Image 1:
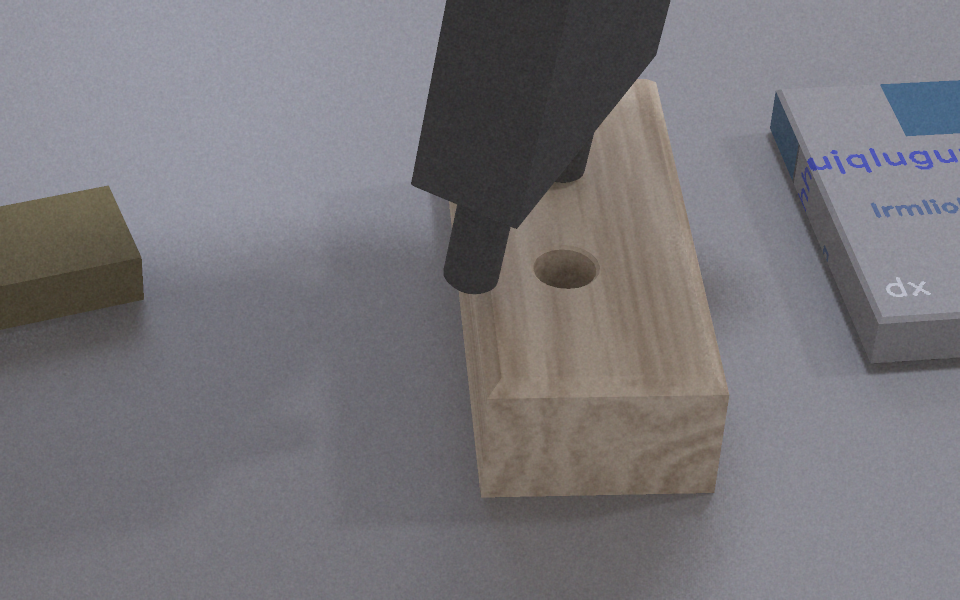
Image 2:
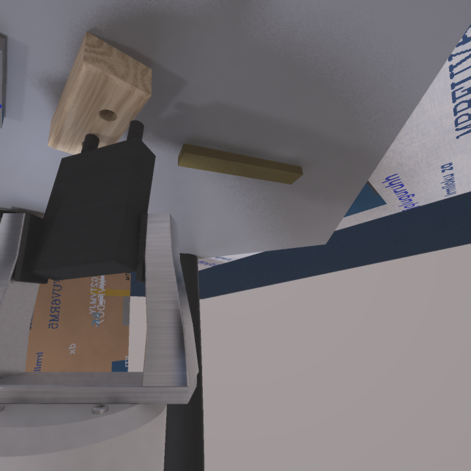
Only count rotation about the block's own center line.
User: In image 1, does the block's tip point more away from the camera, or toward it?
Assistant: away
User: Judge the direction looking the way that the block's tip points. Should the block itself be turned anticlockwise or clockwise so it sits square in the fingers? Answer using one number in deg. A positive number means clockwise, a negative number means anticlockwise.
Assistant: 19
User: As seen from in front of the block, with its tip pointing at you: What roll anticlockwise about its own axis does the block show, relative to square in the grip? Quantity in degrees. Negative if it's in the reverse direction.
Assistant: -19
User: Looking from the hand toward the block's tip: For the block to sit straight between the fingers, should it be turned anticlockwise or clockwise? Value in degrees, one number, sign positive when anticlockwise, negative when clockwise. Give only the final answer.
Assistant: -19
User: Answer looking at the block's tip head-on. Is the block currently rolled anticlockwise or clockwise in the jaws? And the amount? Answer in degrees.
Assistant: 19° clockwise
